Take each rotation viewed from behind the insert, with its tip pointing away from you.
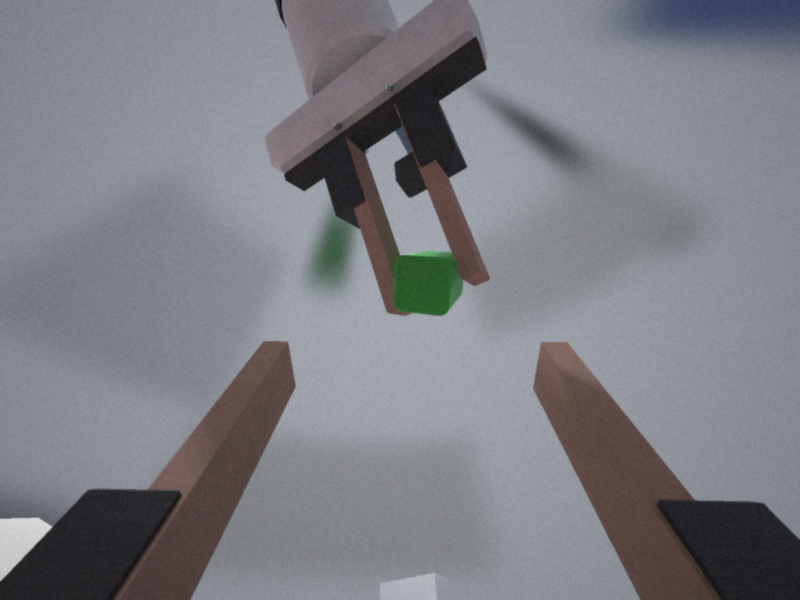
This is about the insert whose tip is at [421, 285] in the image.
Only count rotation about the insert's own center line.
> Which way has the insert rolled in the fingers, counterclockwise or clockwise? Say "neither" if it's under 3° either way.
Counterclockwise
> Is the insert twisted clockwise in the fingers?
No
